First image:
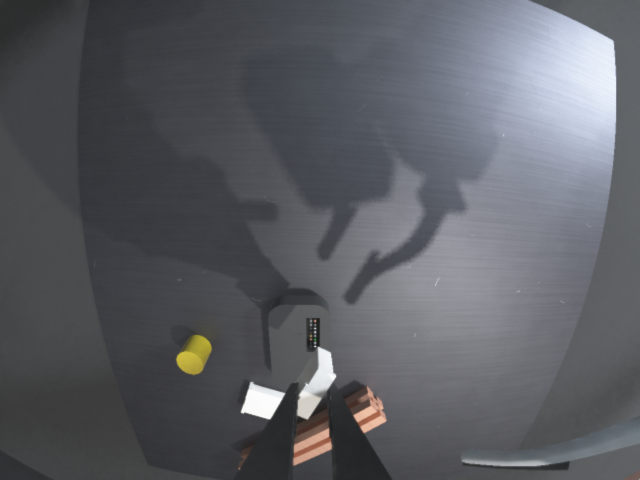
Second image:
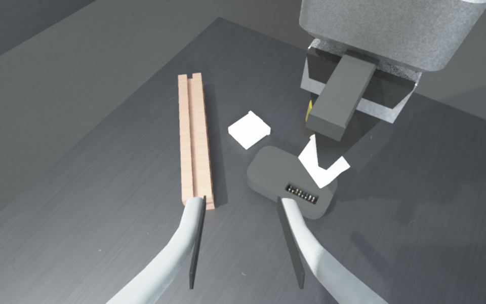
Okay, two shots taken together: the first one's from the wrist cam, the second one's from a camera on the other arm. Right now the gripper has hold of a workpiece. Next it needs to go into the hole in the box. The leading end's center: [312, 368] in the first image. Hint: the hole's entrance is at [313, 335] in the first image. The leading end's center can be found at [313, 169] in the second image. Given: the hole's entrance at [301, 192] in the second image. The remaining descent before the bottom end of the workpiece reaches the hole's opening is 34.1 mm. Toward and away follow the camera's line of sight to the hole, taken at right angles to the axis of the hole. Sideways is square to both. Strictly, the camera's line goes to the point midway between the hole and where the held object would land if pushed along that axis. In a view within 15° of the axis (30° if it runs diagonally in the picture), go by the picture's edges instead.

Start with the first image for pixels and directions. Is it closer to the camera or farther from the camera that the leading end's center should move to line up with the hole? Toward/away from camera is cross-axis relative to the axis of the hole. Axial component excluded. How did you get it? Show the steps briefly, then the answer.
The first image: leading end at [312, 368], hole at [313, 335]
The second image: leading end at [313, 169], hole at [301, 192]
Let g be the gap along the axis, d the offset away from the first image's camera, and s the offset to the right in the first image
s ≈ -0.2 mm
In the first image it looks 16.2 mm out along the axis: 0.53 g + 0.85 d = 16.2
In the second image it looks 2.2 mm across the axis (right is positive): -0.99 d - 0.13 s = 2.2
Solving: g = 34.1 mm, d = -2.2 mm
So: Farther

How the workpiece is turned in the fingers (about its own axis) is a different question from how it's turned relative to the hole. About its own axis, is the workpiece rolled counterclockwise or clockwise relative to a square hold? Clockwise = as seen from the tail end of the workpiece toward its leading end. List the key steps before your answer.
Across its leading end, its midline runs from [305, 365] to [319, 371]
Square in the fingers, that would run from [305, 368] to [320, 368]
So it's rolled about 28° clockwise
So: Clockwise

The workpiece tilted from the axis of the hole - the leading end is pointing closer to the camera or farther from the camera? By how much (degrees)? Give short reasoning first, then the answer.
Leading end at [312, 368]
20 mm back along its center line: [312, 388]
If it were straight, that would be at [312, 395]
The difference has a component of 6.4 px closer to the camera
At about 1.68 px/mm, that's 6.4 / 1.68 = 3.8 mm
Its tail end leans asin(3.8 / 20) = 11° that way, so its leading end points farther from the camera
So: Farther, 11°

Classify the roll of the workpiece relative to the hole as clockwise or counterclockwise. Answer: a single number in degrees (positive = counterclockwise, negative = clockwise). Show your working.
Across its leading end, its midline runs from [305, 365] to [319, 371]
Matched to the hole, that would run from [305, 368] to [320, 368]
So it's rolled about 28° clockwise
So: -28
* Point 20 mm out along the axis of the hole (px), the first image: [313, 355]
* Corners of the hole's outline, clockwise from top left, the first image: [306, 317], [320, 317], [319, 352], [306, 352]
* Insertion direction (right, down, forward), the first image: [0.00, -0.29, 0.96]
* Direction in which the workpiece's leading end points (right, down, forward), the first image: [0.00, -0.10, 1.00]
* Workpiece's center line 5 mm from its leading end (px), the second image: [316, 166]
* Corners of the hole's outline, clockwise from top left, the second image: [289, 180], [319, 195], [315, 205], [284, 189]
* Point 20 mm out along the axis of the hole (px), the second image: [306, 179]
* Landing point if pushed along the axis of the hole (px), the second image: [304, 193]
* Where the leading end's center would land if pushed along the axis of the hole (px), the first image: [312, 332]
